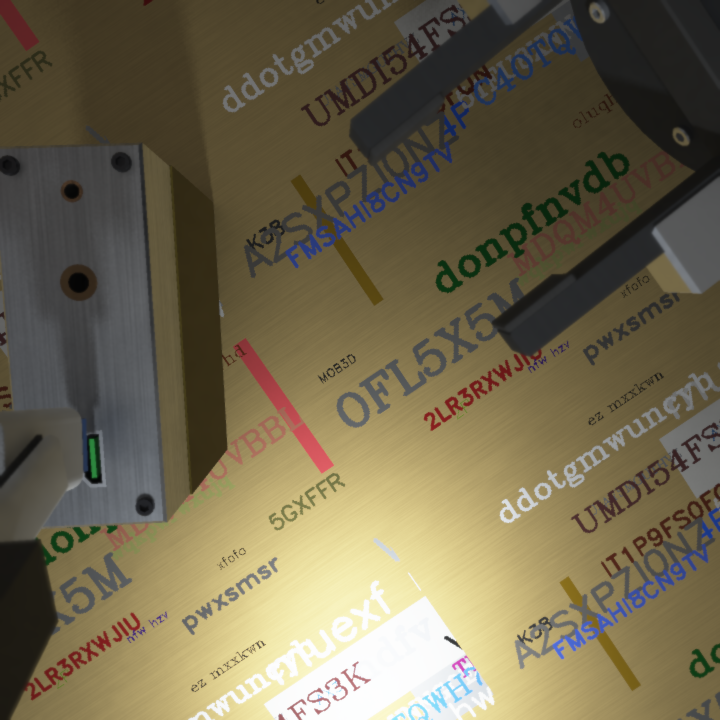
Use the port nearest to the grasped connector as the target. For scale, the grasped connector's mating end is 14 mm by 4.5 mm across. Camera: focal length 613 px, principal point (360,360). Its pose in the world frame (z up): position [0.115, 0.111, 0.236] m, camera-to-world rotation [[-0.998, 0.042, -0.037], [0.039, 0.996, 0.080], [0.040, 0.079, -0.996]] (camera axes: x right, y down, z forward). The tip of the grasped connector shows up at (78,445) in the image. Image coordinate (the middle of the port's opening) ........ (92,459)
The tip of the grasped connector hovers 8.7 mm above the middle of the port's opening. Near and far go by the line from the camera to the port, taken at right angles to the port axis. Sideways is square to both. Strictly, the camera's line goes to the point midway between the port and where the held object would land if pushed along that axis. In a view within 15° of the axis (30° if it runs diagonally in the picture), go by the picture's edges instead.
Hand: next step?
Tilt the grasped connector's back end 4.9 deg down in the image and 6.3 deg away from the camera, pivoting on its tip. Move the grasped connector 5.2 mm down in the image and 3.0 mm away from the camera. Then slide it straight in.

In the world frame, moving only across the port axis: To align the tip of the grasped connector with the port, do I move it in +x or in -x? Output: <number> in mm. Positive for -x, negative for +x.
-0.3

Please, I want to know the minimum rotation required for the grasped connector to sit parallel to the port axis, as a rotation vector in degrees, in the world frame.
[-7, 3, 0]

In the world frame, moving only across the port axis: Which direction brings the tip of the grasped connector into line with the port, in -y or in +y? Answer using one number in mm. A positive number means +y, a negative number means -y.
6.0

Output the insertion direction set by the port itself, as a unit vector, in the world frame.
[0.00, 0.00, -1.00]
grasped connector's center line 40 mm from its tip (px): (7,462)
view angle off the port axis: 24.9 deg
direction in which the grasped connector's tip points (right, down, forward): [-0.09, 0.05, 0.99]
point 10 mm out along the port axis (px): (77,468)
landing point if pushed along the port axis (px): (91,438)
